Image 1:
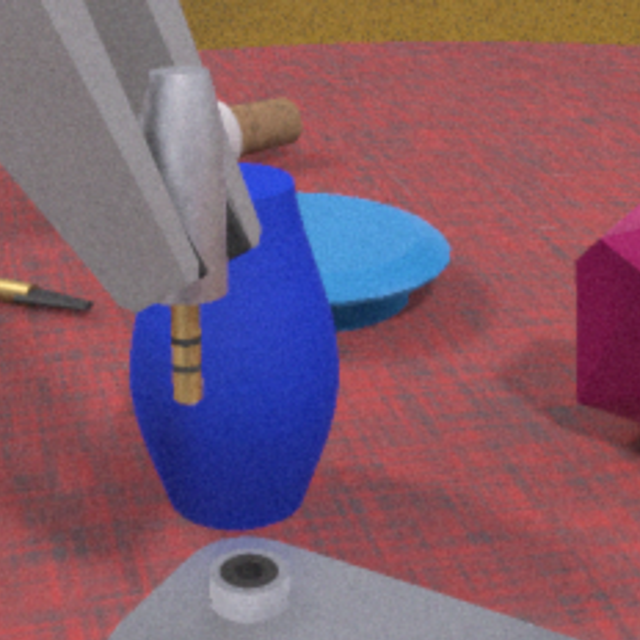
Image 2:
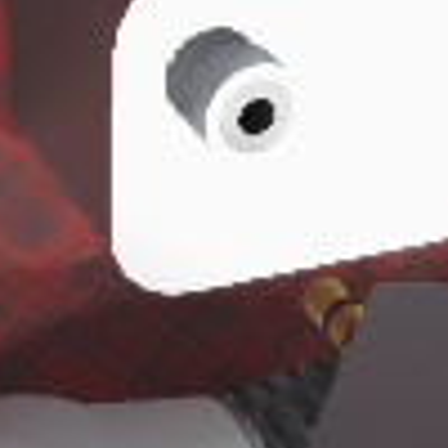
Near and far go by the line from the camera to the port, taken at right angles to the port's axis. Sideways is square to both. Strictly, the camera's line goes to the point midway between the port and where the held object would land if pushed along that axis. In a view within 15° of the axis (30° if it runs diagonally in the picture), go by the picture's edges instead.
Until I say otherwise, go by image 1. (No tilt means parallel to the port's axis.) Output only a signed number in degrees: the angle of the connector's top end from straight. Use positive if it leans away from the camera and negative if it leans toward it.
6
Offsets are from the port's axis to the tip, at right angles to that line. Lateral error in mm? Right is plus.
-6.9 mm
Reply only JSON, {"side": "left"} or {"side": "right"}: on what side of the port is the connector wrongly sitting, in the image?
{"side": "left"}
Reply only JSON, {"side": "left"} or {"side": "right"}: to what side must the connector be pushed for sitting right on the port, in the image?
{"side": "right"}
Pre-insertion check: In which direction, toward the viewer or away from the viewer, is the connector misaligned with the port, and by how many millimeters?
Away from the viewer, 1.7 mm
